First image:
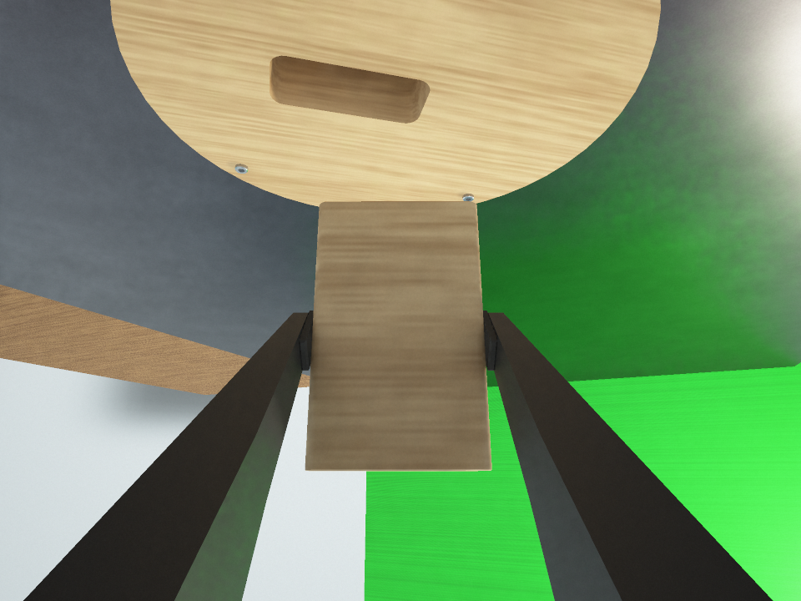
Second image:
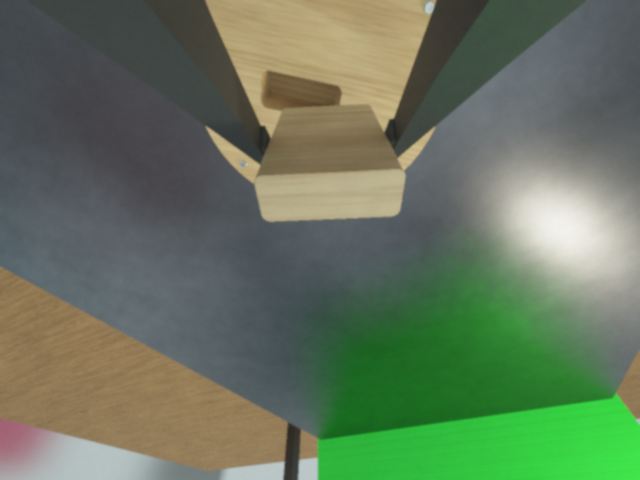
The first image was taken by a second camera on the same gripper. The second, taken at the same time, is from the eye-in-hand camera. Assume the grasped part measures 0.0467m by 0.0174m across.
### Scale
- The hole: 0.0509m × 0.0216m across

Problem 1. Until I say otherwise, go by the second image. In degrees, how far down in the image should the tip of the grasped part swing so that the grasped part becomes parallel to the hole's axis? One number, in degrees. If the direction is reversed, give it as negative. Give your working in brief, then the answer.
Tip at (326, 123)
50 mm back along its center line: (328, 164)
If it were straight, that would be at (328, 164)
The difference has a component of 0.5 px up in the image
At about 2.42 px/mm, that's 0.5 / 2.42 = 0.2 mm
Its tail end leans asin(0.2 / 50) = 0° that way
Final answer: 0
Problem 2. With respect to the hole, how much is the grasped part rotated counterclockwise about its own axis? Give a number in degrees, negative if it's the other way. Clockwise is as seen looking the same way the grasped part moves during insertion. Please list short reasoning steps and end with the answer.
Across its tip, its midline runs from (282, 125) to (370, 121)
Matched to the hole, that would run from (282, 114) to (369, 132)
So it's rolled about 14° counterclockwise
Final answer: +14
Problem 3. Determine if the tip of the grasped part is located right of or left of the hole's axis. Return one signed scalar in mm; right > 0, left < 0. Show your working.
Tip at (326, 123), hole at (300, 97)
Gap along the axis ≈ 42.9 mm
Pushed straight in, it lands at (325, 102)
Its miss has a component of 24.8 px right
Scale that way ≈ 1.55 px/mm
Offset = 24.8 / 1.55 = 16.0 mm
Final answer: +16.0
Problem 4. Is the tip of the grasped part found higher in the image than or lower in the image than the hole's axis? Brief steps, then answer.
Tip at (326, 123), hole at (300, 97)
Gap along the axis ≈ 42.9 mm
Pushed straight in, it lands at (325, 102)
Its miss has a component of 5.3 px down in the image
Scale that way ≈ 1.71 px/mm
Offset = 5.3 / 1.71 = 3.1 mm
Final answer: lower
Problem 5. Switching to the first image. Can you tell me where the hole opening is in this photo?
(349, 92)
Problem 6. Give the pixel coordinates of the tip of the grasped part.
(398, 215)
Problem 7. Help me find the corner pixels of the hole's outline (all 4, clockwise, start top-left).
(269, 53), (433, 82), (415, 125), (269, 102)
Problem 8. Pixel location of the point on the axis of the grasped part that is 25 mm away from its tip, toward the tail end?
(398, 291)
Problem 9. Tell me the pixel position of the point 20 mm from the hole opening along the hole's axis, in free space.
(347, 144)
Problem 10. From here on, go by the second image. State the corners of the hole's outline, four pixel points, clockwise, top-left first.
(261, 68), (343, 86), (336, 122), (260, 106)
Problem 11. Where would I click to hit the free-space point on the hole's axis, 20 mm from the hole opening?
(298, 105)
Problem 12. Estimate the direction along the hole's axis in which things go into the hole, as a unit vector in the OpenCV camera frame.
[0.00, -0.66, 0.75]
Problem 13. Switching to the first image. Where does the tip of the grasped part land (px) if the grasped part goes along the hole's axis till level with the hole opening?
(398, 100)
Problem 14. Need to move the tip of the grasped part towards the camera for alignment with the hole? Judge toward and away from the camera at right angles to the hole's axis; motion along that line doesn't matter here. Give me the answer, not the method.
yes
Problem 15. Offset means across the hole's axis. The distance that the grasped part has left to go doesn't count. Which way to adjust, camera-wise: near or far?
Near.
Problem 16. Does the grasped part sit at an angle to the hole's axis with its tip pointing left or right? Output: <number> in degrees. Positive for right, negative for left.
0
